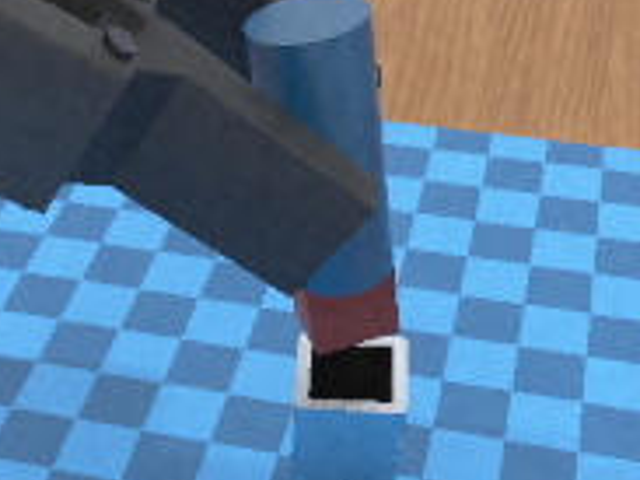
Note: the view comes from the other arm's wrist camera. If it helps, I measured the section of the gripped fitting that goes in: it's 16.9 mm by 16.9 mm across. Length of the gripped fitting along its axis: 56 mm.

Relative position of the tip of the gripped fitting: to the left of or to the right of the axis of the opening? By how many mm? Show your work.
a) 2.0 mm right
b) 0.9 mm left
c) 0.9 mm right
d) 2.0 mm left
Tip at (346, 324), opening at (351, 371)
Gap along the axis ≈ 13.7 mm
Pushed straight in, it lands at (341, 376)
Its miss has a component of 9.4 px to the left
Scale that way ≈ 4.76 px/mm
Offset = 9.4 / 4.76 = 2.0 mm
So: d
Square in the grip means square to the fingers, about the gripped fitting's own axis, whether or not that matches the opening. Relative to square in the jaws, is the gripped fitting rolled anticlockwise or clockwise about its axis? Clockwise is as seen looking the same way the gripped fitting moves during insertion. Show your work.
Across its tip, its midline runs from (307, 335) to (385, 313)
Square in the fingers, that would run from (306, 329) to (386, 320)
So it's rolled about 19° anticlockwise
So: anticlockwise
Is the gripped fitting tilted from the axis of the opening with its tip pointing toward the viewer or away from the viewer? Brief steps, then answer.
If it were straight, the gripped fitting would be seen about 51° from end-on
It's seen about 60° from end-on
Its top leans 60 - 51 = 9° away from the viewer, so its tip points toward the viewer
So: toward
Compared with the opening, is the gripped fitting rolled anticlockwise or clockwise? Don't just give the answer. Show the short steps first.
Across its tip, its midline runs from (307, 335) to (385, 313)
Matched to the opening, that would run from (306, 329) to (387, 320)
So it's rolled about 18° anticlockwise
So: anticlockwise
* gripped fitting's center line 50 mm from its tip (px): (311, 57)
